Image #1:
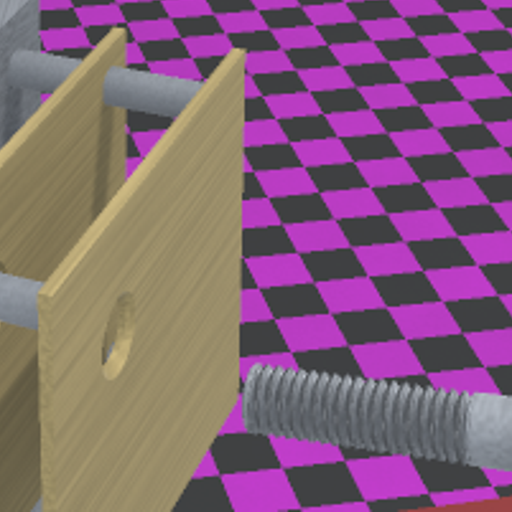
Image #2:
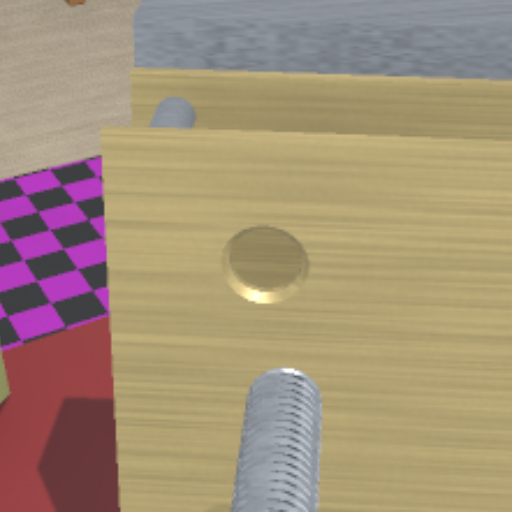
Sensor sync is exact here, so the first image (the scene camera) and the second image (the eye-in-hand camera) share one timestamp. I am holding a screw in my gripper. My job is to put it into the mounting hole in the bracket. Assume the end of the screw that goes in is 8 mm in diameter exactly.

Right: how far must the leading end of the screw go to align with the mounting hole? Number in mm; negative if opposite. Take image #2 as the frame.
-4
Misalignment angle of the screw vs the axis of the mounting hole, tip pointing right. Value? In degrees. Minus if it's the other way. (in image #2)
-1
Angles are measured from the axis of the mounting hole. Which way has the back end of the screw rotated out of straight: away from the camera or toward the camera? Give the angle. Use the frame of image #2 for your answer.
Toward the camera, 6°
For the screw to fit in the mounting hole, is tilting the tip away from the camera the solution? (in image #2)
No
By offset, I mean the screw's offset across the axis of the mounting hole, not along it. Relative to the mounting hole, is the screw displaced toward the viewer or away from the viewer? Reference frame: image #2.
Away from the viewer
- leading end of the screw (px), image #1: [252, 397]
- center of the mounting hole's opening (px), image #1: [119, 335]
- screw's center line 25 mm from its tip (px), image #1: [478, 429]
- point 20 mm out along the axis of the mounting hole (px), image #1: [292, 376]
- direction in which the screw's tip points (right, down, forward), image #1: [-0.90, -0.03, 0.44]
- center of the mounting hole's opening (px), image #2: [264, 265]
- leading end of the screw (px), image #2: [284, 399]
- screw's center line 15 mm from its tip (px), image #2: [275, 495]
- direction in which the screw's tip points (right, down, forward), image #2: [0.03, -0.22, 0.98]
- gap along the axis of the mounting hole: 14 mm
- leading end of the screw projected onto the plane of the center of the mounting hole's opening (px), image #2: [295, 315]
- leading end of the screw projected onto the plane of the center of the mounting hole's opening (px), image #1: [130, 367]
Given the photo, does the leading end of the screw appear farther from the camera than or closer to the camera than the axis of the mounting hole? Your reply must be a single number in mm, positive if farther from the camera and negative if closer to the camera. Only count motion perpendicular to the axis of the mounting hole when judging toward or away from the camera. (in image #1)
7
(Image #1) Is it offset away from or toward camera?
Away
